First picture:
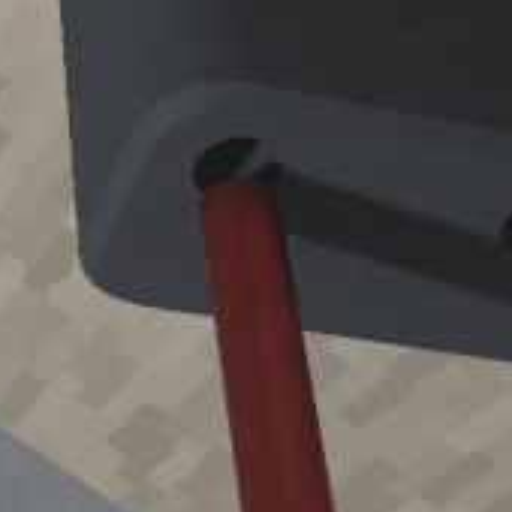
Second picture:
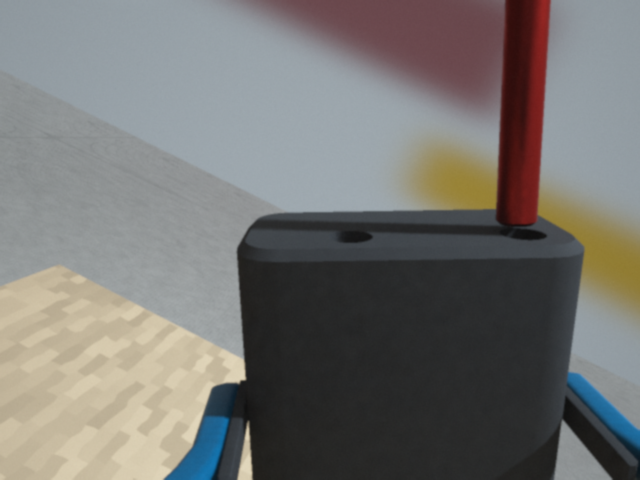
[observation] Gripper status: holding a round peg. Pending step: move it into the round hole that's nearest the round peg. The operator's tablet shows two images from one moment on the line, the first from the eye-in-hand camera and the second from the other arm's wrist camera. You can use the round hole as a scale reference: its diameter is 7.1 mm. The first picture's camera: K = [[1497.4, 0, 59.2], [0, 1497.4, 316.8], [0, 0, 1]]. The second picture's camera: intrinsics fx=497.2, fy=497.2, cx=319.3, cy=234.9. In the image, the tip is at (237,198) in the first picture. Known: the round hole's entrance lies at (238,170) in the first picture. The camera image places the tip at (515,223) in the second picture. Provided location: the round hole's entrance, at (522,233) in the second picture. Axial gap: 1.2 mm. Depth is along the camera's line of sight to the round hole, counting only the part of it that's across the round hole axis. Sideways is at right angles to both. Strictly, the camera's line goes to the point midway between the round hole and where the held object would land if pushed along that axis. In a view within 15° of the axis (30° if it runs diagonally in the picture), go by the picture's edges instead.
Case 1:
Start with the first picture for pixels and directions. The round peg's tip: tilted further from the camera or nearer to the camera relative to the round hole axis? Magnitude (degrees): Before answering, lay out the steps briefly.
Tip at (237,198)
20 mm back along its center line: (272,414)
If it were straight, that would be at (273,405)
The difference has a component of 8.9 px further from the camera
At about 8.13 px/mm, that's 8.9 / 8.13 = 1.1 mm
Its back end leans asin(1.1 / 20) = 3° that way, so its tip points nearer to the camera
Final answer: nearer, 3°
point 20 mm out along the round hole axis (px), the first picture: (274,375)
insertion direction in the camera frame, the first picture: [-0.05, -0.77, 0.63]
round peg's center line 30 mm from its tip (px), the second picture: (526,24)
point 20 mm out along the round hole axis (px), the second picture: (535,103)
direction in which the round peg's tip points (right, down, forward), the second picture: [0.04, 0.97, 0.22]
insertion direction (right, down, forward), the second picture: [0.02, 0.96, 0.27]
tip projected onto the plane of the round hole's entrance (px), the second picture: (515,230)
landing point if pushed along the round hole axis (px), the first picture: (235,187)
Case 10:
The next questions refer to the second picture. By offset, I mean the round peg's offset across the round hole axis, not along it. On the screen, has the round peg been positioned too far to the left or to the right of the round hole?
It has been positioned too far to the left.
